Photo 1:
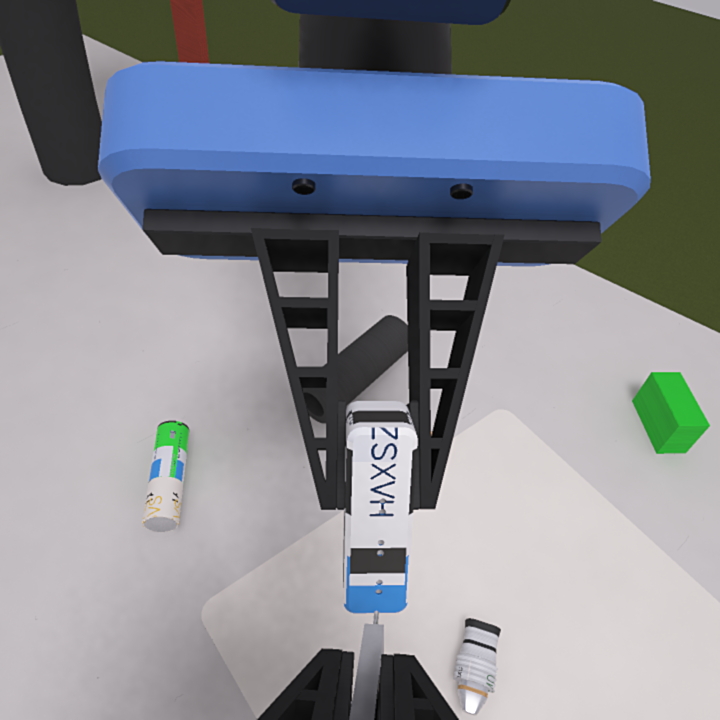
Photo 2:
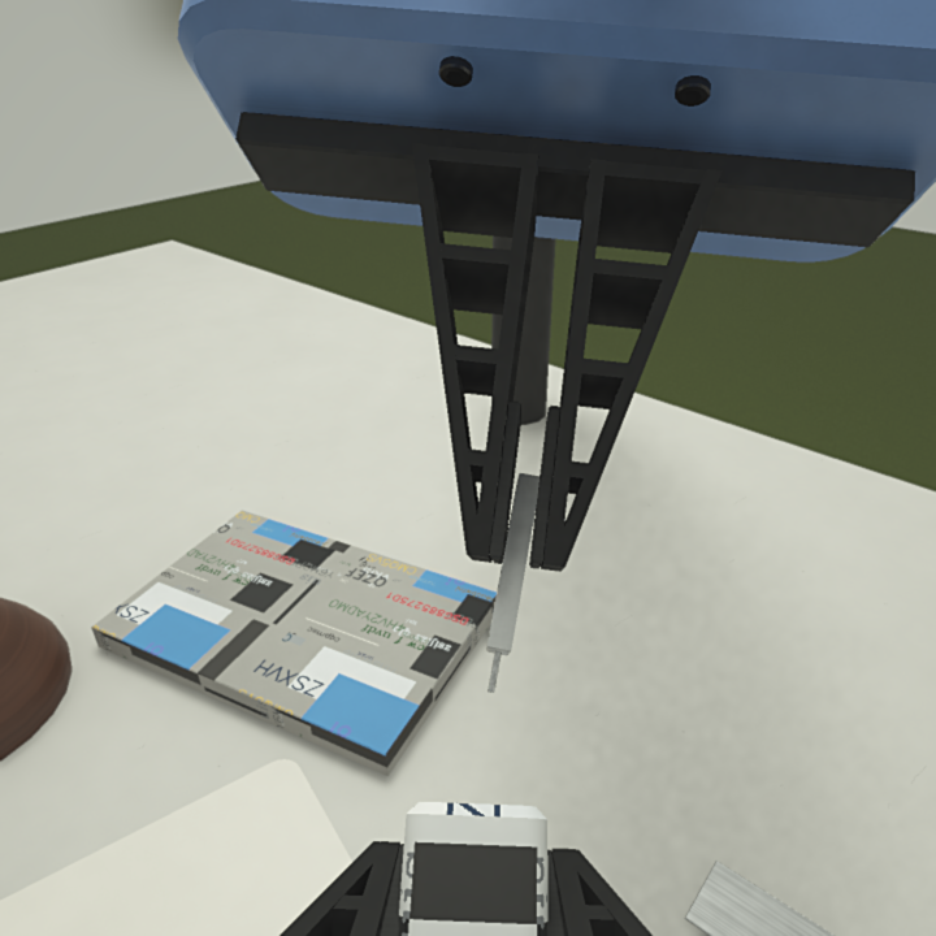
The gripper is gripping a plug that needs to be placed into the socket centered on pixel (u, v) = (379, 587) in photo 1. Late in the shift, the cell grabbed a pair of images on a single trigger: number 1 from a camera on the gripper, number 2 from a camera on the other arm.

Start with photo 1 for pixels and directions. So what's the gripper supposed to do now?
Tilt the plug's back end 8 degrees right and 9 degrees farther from the camera, pivoting on its tip. Shift the plug 1.2 mm right and 6.2 mm farther from the camera. Then slide it straight in.
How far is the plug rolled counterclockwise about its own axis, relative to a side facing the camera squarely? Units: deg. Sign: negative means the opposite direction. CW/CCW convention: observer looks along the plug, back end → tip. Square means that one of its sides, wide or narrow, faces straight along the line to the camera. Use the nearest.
7
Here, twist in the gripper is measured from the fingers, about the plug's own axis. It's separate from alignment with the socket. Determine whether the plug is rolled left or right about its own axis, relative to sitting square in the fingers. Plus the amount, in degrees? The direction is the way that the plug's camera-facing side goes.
left, 3 degrees
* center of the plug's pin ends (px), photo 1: [376, 619]
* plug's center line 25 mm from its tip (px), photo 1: [364, 718]
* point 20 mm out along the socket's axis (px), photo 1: [387, 657]
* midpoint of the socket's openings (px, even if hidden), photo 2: [473, 817]
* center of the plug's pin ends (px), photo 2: [490, 692]
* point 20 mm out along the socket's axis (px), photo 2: [478, 676]
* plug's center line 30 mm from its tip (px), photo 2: [525, 500]
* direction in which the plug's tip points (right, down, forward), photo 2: [-0.19, 0.93, -0.32]
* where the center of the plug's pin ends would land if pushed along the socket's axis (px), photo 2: [487, 816]
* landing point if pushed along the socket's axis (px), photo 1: [371, 564]
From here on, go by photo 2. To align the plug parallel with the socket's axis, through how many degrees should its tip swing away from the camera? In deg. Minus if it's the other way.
-8
